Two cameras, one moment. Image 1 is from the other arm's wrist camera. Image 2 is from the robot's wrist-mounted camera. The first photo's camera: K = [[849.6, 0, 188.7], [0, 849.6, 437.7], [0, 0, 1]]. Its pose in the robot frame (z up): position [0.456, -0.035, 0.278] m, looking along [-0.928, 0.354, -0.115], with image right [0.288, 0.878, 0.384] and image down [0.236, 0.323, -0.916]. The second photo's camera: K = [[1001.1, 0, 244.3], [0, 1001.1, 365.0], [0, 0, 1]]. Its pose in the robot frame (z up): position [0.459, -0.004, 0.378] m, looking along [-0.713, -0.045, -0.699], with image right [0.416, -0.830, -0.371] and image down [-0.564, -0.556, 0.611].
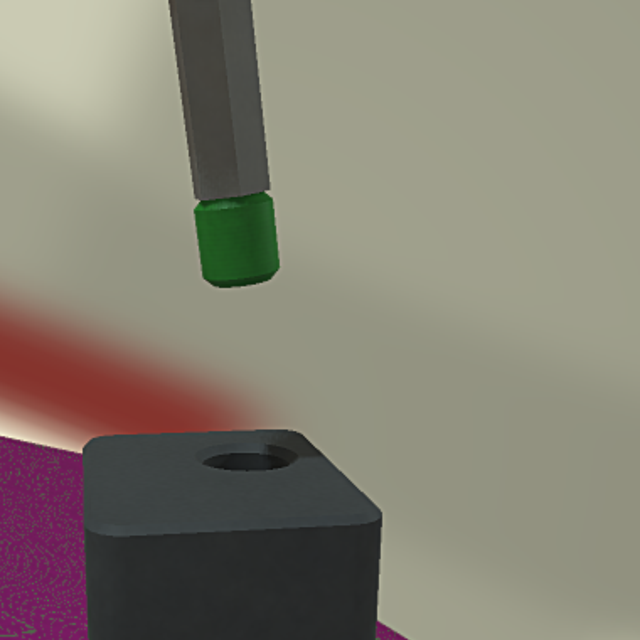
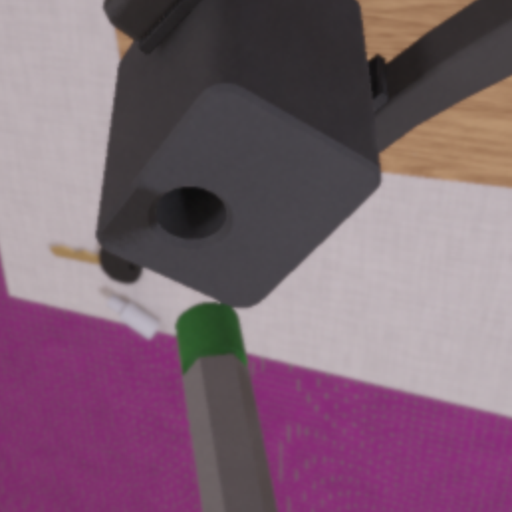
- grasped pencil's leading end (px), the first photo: [242, 281]
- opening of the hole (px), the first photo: [246, 456]
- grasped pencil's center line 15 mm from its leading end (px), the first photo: [225, 136]
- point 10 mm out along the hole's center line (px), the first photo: [247, 373]
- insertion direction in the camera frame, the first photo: [0.01, 0.97, 0.25]
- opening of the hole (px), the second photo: [190, 218]
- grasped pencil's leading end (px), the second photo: [206, 317]
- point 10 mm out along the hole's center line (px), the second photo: [188, 268]
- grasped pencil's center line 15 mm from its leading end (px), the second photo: [222, 411]
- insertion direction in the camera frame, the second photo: [0.00, -0.78, 0.62]
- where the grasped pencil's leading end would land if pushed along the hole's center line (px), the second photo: [209, 208]
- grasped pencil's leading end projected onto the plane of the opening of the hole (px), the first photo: [240, 464]

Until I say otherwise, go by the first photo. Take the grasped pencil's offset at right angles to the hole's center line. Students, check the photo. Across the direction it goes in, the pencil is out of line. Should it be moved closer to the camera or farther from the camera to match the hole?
Farther

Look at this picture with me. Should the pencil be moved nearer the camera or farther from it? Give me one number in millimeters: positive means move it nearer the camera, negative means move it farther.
-3.4 mm

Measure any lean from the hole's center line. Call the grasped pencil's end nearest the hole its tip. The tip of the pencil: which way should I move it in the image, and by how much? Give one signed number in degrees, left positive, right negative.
7.3°

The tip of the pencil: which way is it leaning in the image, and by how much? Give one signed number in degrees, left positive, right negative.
-7.3°

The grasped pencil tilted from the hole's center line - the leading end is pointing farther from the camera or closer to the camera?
farther

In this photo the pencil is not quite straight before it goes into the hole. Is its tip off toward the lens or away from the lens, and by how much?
Away from the lens, 5.7°
